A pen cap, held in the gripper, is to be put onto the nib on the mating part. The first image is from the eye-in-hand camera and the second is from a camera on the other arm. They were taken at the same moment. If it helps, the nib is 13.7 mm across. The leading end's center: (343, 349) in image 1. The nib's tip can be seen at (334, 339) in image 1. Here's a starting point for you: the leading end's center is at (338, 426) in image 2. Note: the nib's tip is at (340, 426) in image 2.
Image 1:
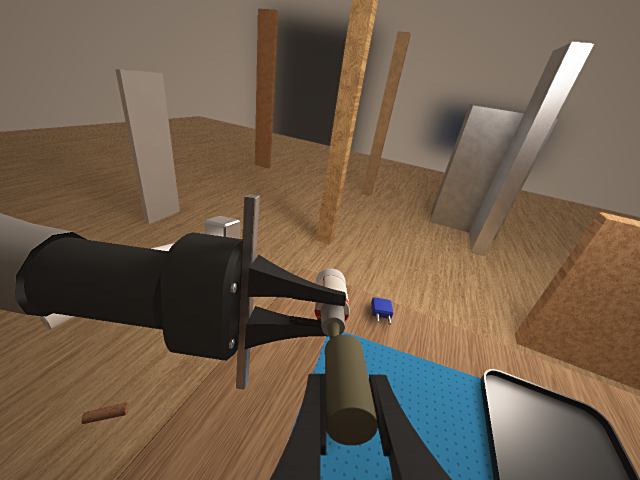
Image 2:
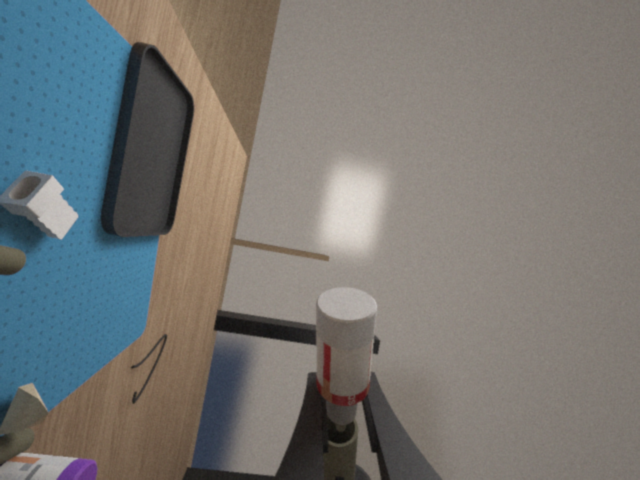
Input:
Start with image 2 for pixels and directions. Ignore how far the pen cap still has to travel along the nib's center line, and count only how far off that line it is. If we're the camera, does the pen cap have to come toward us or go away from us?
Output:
toward us
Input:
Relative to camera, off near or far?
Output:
Far
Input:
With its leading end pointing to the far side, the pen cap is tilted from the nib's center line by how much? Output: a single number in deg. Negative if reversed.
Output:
0
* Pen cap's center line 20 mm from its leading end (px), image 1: (347, 383)
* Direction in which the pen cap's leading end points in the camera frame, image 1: [0.02, -0.31, 0.95]
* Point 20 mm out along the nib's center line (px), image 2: (339, 458)
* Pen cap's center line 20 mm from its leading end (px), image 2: (336, 456)
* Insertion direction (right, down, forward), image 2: [0.00, -0.94, -0.35]
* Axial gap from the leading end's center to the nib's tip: 5.7 mm
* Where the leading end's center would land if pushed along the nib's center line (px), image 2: (338, 417)
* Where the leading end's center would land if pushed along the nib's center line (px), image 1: (342, 341)
